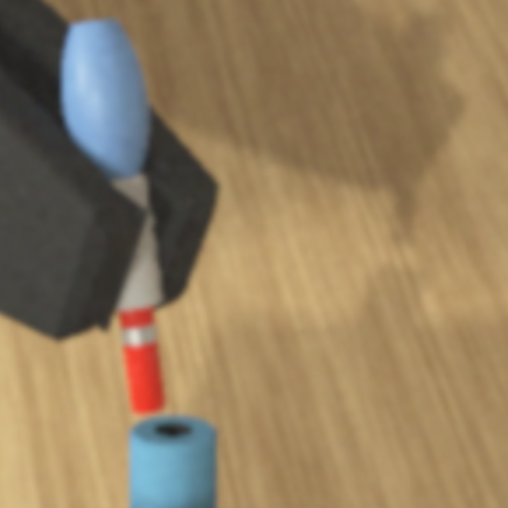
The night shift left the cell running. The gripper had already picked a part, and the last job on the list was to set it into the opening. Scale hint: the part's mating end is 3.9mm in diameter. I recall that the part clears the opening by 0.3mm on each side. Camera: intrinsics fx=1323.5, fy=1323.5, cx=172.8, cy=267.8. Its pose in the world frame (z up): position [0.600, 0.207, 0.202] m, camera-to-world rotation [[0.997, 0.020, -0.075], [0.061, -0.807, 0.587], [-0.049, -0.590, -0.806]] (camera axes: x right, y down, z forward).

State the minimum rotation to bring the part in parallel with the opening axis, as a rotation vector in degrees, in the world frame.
[5, 6, -5]

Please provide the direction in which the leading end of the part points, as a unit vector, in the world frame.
[0.14, -0.69, -0.71]

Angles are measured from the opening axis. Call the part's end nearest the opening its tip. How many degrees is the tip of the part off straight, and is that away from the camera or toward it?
6°, toward the camera

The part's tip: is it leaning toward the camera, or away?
toward

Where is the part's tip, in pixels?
(149, 409)

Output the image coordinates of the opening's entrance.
(173, 429)

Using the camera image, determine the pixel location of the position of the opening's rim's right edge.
(193, 429)

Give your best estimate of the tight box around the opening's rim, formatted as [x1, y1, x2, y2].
[153, 422, 193, 437]

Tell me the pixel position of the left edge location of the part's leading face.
(131, 411)

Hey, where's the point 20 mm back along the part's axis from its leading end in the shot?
(123, 226)

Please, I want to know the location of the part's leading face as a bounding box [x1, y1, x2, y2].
[131, 404, 167, 414]

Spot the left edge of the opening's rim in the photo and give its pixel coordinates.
(153, 429)

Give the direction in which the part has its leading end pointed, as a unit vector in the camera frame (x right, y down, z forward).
[0.13, 0.98, 0.16]

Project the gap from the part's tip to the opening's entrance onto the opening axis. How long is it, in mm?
3.5 mm

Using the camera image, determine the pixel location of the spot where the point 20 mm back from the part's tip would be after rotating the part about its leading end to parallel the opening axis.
(148, 228)

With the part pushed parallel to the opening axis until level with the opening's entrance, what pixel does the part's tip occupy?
(149, 439)
